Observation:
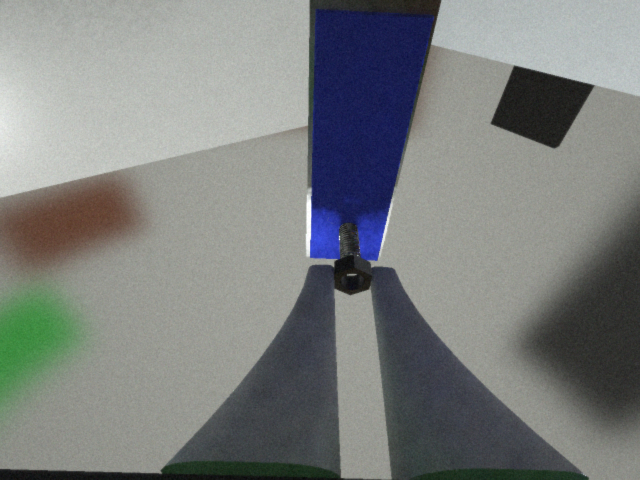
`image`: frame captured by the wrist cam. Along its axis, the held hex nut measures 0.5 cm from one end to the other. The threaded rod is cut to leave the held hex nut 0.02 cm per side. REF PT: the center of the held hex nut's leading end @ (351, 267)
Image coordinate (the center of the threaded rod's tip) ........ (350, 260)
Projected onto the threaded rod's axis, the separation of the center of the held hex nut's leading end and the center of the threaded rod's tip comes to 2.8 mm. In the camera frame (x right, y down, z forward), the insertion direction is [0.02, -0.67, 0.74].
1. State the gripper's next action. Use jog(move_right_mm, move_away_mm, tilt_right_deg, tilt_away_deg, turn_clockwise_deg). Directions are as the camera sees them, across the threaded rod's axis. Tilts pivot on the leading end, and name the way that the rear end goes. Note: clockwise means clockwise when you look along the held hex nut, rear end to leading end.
jog(0.0, 0.1, 0, 0, 0)
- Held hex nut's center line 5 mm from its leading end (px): (352, 281)
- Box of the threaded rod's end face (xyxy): [340, 253, 361, 267]
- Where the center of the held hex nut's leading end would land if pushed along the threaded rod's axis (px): (350, 260)
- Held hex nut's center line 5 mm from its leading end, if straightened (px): (352, 281)
